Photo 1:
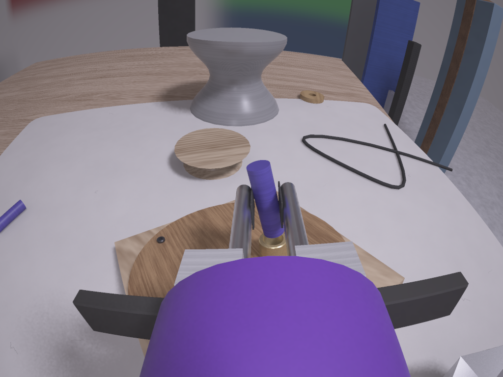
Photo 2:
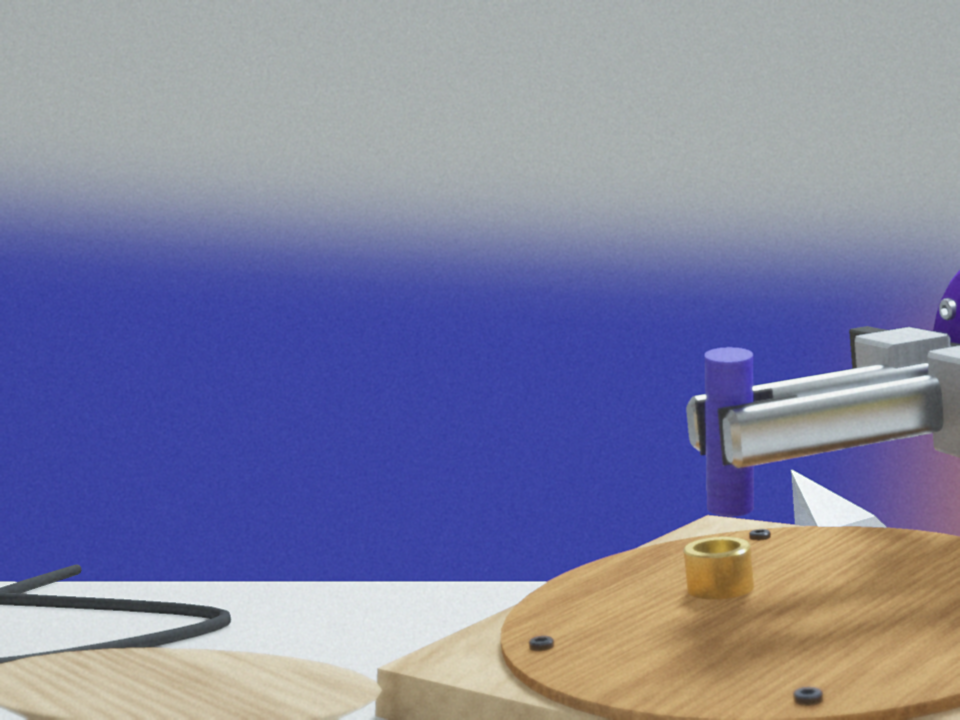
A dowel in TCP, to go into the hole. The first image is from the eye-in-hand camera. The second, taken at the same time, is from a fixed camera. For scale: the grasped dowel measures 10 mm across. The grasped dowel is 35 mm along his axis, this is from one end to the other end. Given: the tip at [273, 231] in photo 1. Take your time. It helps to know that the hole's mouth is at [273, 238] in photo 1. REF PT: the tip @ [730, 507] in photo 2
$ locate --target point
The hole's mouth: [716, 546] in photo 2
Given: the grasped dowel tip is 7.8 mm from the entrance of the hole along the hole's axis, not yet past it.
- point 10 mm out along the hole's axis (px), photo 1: [272, 222]
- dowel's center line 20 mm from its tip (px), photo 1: [265, 195]
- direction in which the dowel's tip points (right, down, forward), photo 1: [0.23, 0.85, 0.48]
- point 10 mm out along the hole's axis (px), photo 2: [712, 501]
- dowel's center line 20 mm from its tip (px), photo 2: [729, 420]
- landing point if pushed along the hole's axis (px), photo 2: [733, 542]
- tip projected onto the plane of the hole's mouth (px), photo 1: [274, 243]
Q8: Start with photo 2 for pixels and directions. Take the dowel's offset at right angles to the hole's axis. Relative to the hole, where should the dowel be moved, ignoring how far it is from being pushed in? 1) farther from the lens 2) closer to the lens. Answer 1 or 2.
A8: 2
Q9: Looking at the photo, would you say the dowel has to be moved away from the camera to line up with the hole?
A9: No
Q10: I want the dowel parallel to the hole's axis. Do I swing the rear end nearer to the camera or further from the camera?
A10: further
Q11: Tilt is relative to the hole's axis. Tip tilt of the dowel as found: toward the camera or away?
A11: As found, the tip is tilted 7.9° away from the camera.
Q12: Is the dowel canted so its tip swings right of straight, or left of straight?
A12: Left
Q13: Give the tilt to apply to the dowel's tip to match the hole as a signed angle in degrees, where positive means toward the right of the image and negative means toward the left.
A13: +4.3°
